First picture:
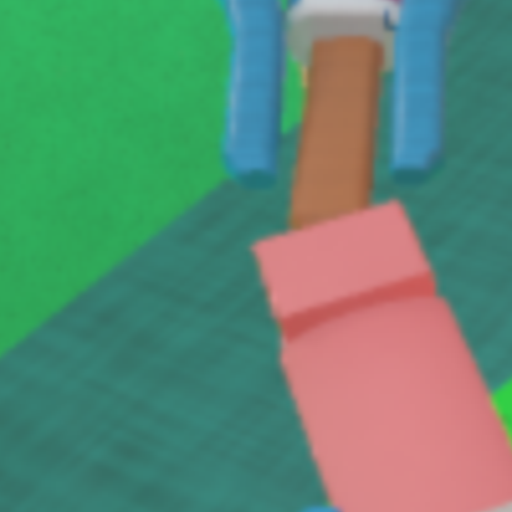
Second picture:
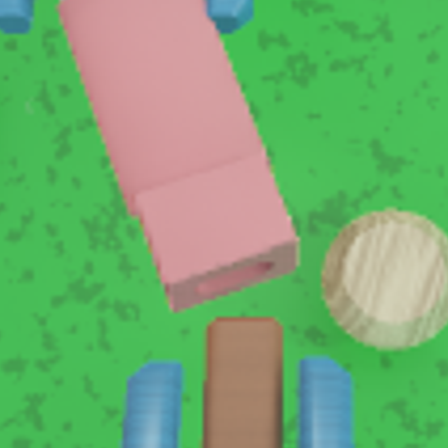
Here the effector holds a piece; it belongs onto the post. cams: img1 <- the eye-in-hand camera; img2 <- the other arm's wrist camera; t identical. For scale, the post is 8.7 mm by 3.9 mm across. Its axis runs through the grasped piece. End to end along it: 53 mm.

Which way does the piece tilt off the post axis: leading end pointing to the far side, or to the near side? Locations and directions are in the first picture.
Far side

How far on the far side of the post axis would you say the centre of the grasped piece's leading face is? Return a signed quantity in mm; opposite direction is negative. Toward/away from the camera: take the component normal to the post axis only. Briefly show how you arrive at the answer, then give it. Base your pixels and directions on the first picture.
The first picture: leading end at (335,257), post at (328,230)
The second picture: leading end at (234,278), post at (244,319)
Let g be the gap along the axis, d the offset away from the first picture's camera, and s the offset to the right in the first picture
s ≈ 1.0 mm
In the first picture it looks 2.7 mm out along the axis: 0.76 g + 0.64 d = 2.7
In the second picture it looks 4.6 mm out along the axis: 0.93 g - 0.36 d - 0.1 s = 4.6
Solving: g = 4.6 mm, d = -1.2 mm
Answer: -1.2

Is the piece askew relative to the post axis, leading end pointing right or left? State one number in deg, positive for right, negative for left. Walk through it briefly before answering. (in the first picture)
Leading end at (335,257)
30 mm back along its center line: (421,470)
If it were straight, that would be at (309,507)
The difference has a component of 106.2 px right
At about 10.91 px/mm, that's 106.2 / 10.91 = 9.7 mm
Its back end leans asin(9.7 / 30) = 19° that way, so its leading end points left
Answer: -19

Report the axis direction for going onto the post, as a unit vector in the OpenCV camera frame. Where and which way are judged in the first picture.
[-0.01, -0.81, 0.58]

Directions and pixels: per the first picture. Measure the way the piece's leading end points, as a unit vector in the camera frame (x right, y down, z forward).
[-0.36, -0.70, 0.62]

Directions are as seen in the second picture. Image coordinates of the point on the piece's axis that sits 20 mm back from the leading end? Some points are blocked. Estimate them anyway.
(177,127)

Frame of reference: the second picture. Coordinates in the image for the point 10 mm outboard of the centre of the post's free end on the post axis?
(246,239)

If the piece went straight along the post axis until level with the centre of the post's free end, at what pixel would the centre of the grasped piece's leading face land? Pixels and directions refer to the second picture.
(233,316)

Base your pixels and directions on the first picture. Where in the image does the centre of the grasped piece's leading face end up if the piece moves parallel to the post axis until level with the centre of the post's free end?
(338,223)

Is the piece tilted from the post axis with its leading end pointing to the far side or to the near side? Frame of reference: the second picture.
Far side

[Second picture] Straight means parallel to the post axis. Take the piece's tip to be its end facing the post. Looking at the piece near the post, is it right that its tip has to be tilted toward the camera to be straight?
Yes
